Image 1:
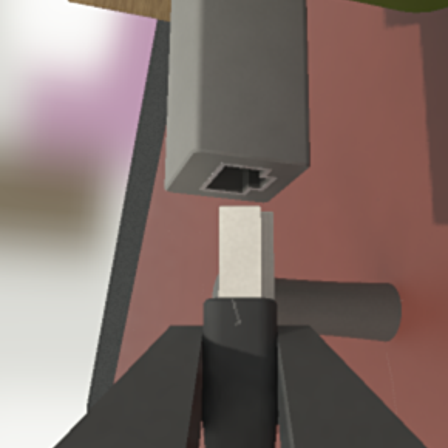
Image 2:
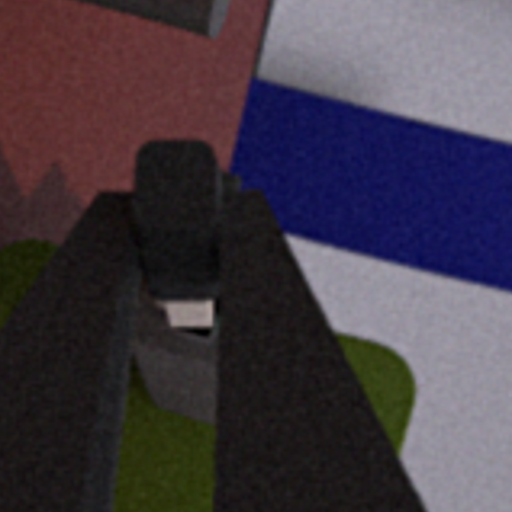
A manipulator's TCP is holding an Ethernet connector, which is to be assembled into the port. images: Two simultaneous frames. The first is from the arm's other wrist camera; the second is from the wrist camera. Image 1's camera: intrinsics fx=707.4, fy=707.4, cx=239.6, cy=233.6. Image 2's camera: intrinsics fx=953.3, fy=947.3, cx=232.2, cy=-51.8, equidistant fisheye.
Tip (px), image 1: [240, 215]
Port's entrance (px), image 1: [234, 179]
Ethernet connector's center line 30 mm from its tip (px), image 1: [240, 397]
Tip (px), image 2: [192, 293]
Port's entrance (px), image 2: [200, 300]
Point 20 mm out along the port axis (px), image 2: [194, 259]
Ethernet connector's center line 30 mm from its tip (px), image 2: [179, 213]
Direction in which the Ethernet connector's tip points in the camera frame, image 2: [0.02, 0.67, 0.74]
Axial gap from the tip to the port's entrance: 7 mm
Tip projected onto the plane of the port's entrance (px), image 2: [194, 306]
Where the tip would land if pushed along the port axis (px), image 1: [240, 177]

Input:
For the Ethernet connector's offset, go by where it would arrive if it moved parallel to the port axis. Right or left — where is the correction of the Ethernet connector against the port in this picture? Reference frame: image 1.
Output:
Left

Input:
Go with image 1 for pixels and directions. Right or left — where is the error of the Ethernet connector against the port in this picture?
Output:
Right

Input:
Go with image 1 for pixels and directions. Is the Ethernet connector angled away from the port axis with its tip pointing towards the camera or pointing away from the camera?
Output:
Towards

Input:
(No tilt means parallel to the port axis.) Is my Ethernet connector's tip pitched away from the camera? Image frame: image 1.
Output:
No.

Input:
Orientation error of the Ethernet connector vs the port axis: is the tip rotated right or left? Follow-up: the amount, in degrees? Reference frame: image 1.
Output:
0°

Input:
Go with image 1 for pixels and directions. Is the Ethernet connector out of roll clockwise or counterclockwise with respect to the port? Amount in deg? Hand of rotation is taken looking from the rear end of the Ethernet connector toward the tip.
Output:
Counterclockwise, 19°

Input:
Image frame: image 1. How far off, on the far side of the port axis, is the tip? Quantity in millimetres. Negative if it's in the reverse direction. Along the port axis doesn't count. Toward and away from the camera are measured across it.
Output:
-1

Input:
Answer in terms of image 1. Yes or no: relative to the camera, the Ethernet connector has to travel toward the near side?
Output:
No
